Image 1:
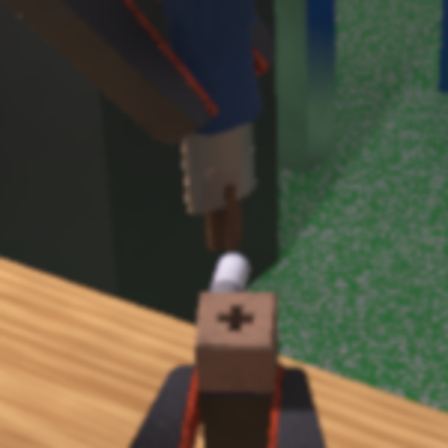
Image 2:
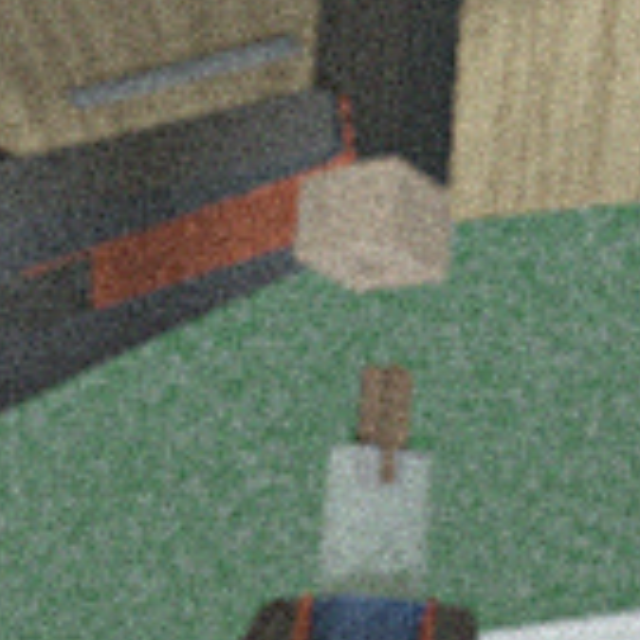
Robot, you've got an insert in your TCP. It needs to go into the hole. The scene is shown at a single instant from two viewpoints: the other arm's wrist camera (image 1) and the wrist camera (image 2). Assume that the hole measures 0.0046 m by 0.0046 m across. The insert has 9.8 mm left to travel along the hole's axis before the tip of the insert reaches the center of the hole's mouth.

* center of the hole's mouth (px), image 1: (236, 317)
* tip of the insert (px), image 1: (225, 242)
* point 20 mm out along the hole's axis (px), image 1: (228, 195)
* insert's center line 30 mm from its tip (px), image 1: (210, 33)
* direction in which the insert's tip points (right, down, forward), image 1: [-0.02, 0.80, 0.60]
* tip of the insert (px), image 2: (387, 369)
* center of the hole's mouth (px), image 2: (371, 270)
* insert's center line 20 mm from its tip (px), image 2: (370, 602)
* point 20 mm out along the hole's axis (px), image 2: (354, 490)
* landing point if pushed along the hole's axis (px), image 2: (395, 262)
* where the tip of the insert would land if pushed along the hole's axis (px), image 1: (229, 299)
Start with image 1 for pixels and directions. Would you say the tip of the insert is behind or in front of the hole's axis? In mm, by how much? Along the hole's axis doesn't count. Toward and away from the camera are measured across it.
behind, 3.3 mm
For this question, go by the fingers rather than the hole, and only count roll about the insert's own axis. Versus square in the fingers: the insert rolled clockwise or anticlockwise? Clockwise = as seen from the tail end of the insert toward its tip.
clockwise
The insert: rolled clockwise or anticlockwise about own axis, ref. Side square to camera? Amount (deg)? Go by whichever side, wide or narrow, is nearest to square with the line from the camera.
Hard to tell from this view: somewhere between 12 deg anticlockwise and 41 deg anticlockwise. A closer look or another angle would help.
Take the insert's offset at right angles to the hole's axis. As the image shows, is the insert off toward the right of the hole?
No
